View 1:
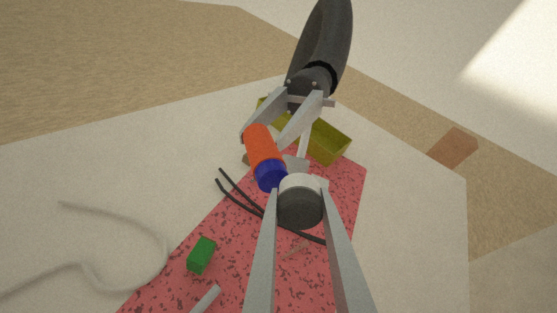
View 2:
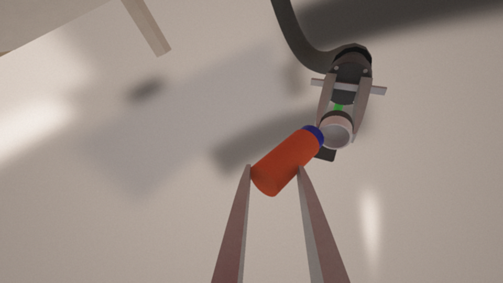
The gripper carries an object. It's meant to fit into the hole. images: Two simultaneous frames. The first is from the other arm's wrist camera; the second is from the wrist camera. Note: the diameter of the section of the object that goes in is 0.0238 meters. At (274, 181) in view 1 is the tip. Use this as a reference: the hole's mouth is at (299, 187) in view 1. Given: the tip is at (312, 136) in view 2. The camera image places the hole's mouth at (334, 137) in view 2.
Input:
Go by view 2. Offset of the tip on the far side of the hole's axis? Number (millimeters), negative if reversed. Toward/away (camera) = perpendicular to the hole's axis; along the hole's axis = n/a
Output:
+0.8
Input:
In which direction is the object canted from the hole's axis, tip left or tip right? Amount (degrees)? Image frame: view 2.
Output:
right, 20°
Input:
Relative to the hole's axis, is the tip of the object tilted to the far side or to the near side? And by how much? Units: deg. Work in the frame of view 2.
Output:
0°
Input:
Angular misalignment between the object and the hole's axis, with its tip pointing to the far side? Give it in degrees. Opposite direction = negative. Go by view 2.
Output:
0
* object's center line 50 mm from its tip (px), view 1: (260, 145)
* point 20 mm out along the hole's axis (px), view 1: (299, 169)
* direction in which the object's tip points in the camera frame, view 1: [0.27, 0.57, -0.78]
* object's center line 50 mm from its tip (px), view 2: (278, 167)
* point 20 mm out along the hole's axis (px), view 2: (332, 150)
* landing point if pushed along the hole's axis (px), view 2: (312, 133)
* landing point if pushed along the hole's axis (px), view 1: (273, 185)
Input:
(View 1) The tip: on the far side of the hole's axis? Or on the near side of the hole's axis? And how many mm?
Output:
0.0 mm
